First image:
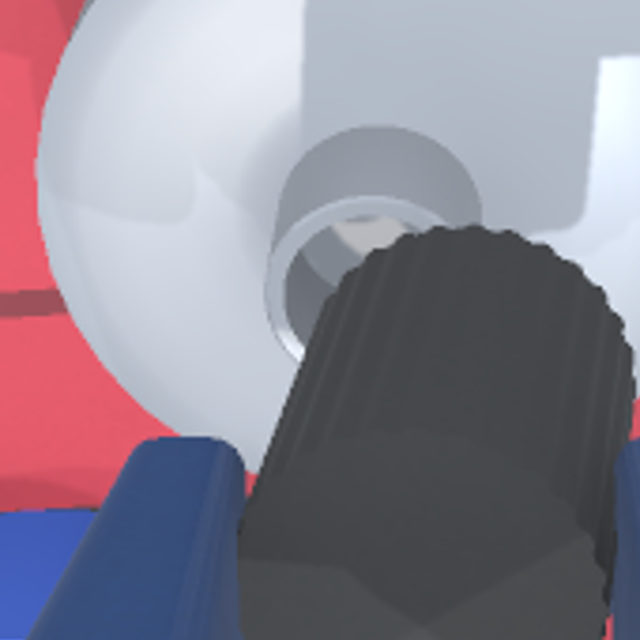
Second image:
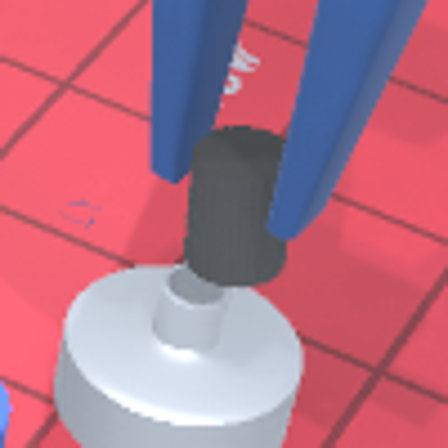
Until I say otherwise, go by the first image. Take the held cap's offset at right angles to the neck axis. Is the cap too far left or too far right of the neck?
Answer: right

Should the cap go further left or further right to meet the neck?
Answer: left

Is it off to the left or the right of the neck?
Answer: right

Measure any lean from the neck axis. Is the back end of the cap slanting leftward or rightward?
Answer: It slants leftward.
